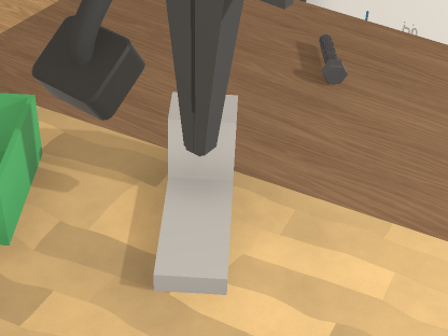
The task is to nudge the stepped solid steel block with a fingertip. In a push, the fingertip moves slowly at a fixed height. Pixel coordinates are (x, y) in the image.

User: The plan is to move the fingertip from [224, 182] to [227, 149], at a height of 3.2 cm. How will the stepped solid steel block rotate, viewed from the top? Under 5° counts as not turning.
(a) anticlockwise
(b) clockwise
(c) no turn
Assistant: a
